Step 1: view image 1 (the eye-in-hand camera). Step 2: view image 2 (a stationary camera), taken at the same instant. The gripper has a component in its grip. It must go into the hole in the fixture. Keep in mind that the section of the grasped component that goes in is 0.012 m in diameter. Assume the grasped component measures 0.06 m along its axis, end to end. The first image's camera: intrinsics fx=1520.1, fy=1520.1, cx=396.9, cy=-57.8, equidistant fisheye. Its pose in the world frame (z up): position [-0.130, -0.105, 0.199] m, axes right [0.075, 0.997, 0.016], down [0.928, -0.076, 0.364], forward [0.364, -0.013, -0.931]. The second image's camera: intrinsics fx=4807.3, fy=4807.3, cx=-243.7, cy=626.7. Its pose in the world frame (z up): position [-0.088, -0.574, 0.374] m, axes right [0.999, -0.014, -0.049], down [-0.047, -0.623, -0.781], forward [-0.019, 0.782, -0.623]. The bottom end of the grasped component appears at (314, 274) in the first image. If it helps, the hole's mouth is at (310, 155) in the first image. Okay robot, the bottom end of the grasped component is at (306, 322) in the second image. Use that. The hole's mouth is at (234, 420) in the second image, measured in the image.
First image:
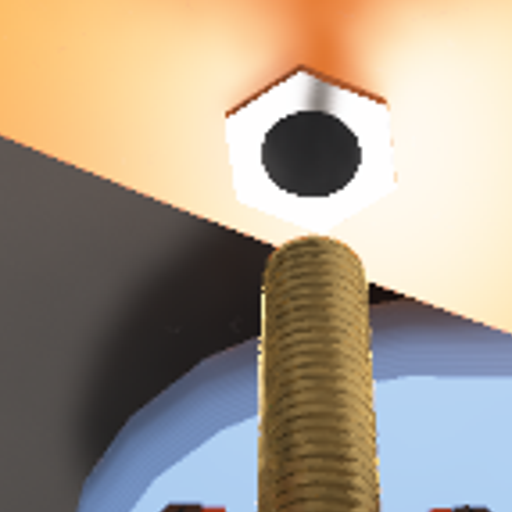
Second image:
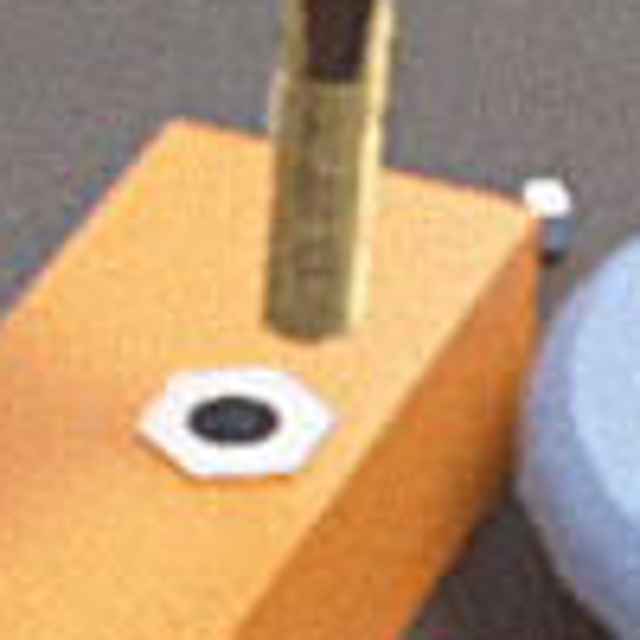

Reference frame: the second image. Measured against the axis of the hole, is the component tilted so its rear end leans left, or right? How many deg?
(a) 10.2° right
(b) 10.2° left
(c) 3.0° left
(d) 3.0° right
d

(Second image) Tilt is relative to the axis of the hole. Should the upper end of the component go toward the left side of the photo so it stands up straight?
Yes

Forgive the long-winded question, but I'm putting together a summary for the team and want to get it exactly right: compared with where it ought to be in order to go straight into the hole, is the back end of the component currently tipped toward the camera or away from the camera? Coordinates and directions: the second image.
Away

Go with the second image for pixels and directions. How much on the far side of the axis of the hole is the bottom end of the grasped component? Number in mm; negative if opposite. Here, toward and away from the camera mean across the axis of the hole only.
1
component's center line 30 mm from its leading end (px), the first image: (318, 453)
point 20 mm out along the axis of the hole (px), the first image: (304, 245)
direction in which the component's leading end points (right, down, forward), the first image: [-0.06, -0.41, 0.91]
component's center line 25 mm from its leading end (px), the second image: (323, 135)
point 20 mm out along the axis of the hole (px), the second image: (236, 279)
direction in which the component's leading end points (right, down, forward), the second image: [-0.01, 0.80, 0.59]
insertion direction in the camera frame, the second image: [0.05, 0.78, 0.62]
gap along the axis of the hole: 14 mm
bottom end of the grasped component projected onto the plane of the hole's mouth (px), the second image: (304, 417)
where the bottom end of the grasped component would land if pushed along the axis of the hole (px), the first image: (317, 212)

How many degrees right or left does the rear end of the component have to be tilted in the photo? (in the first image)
2.6° left.

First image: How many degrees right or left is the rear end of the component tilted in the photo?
2.6° right.
